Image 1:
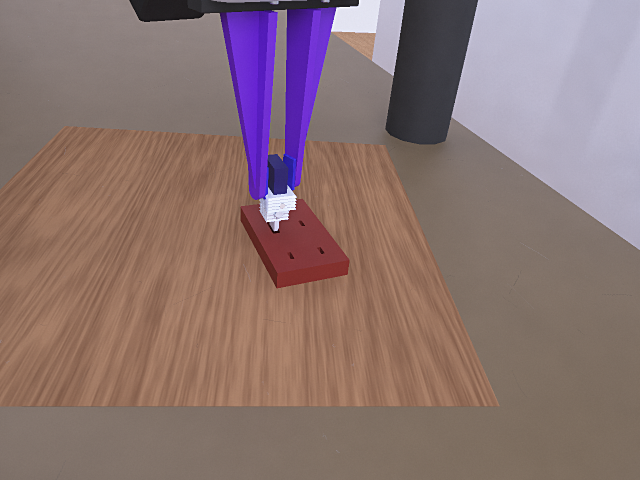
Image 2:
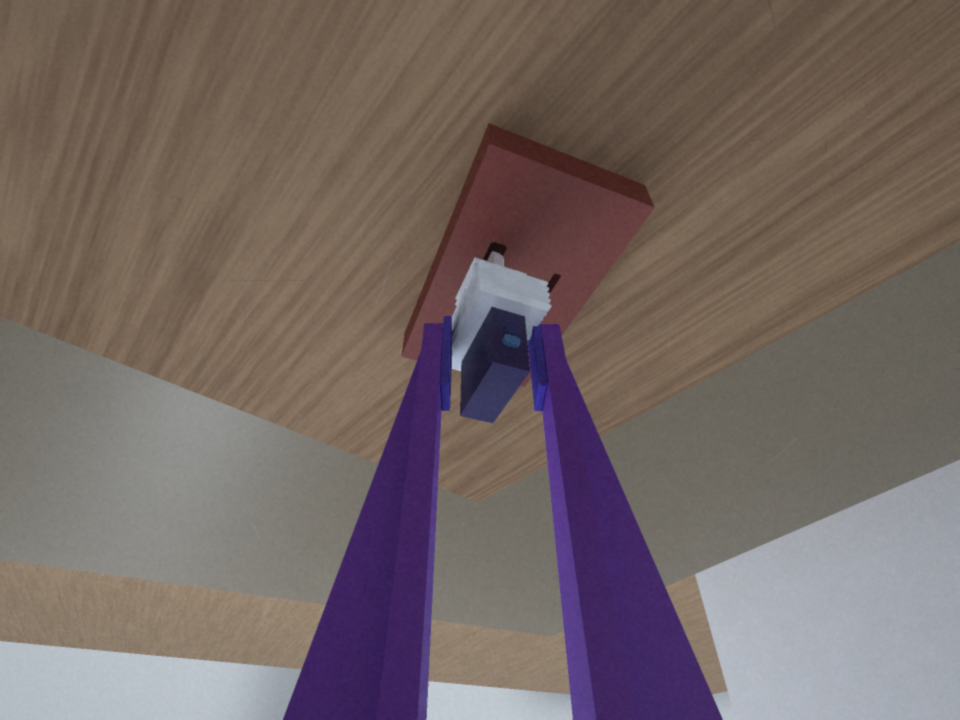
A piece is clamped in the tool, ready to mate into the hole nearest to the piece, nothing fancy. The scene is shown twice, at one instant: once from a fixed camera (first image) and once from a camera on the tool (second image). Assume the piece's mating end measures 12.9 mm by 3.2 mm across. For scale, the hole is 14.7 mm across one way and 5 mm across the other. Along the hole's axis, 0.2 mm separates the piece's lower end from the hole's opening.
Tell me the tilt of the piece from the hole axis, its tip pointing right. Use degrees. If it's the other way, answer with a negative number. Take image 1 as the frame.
0.1
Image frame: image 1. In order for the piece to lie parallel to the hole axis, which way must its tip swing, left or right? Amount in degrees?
Left, 0.1°
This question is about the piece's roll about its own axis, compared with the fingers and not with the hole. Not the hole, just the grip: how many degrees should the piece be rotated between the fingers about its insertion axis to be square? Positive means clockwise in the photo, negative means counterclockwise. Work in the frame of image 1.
-20.4°
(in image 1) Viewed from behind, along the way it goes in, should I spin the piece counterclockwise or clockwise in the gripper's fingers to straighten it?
counterclockwise
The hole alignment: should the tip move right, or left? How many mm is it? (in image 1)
Left, 0.1 mm
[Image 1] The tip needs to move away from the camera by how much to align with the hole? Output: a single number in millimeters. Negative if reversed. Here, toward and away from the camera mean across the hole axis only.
0.3
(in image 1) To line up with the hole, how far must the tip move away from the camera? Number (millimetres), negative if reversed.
0.3
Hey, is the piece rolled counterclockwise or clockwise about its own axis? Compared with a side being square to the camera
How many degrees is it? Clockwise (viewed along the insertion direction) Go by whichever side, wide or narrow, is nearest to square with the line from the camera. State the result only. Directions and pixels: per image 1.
Counterclockwise, 19.6°
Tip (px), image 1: [273, 227]
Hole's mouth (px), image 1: [273, 227]
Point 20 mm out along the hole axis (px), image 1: [274, 201]
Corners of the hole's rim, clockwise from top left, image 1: [266, 222], [273, 221], [280, 232], [273, 233]
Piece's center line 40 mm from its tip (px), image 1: [275, 173]
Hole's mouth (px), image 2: [490, 263]
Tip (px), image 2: [489, 264]
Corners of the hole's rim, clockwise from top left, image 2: [491, 241], [508, 246], [488, 284], [472, 279]
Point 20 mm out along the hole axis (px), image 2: [491, 310]
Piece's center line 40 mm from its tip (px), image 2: [492, 368]
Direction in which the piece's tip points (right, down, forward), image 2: [0.00, -0.74, 0.67]
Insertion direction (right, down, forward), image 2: [-0.01, -0.74, 0.67]
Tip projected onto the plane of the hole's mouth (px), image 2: [489, 264]
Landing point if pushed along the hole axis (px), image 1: [273, 227]
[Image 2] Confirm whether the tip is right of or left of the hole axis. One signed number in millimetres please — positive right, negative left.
-0.1
